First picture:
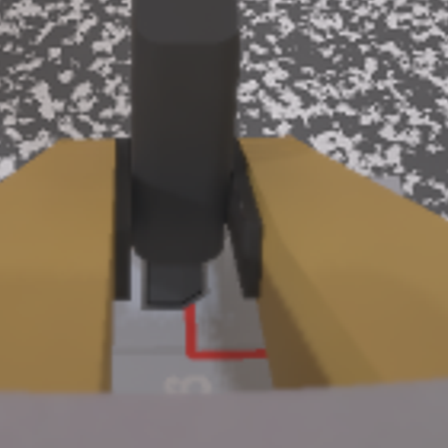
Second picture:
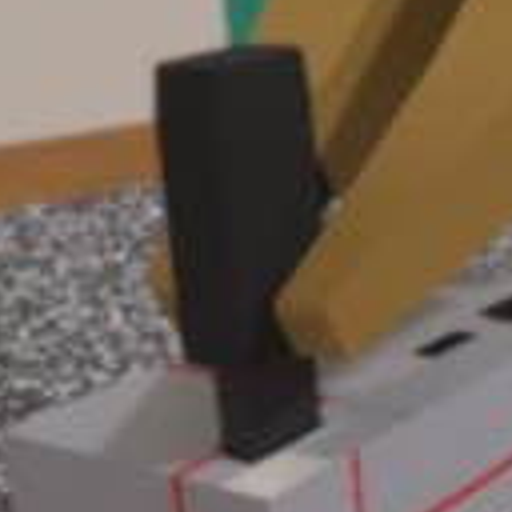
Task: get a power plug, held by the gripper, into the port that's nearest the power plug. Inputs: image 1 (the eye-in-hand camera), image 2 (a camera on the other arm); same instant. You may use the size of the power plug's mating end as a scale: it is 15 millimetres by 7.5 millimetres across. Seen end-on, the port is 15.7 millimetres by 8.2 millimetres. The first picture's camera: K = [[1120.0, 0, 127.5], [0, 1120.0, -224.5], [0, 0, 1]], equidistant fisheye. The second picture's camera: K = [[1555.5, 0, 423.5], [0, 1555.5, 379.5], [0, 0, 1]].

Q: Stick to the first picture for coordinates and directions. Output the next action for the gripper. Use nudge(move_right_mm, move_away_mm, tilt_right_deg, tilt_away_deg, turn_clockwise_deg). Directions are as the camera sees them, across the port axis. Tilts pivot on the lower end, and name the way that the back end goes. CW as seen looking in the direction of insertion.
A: nudge(0.0, 0.1, 0, 0, 0)
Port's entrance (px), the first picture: [173, 263]
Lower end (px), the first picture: [173, 263]
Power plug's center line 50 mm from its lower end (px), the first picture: [184, 3]
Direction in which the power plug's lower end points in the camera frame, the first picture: [0.00, 0.89, 0.46]
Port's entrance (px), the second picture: [266, 437]
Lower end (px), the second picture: [266, 435]
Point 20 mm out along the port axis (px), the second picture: [252, 299]
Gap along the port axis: 0 mm
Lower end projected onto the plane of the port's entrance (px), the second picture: [267, 437]
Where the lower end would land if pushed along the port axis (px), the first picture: [173, 264]
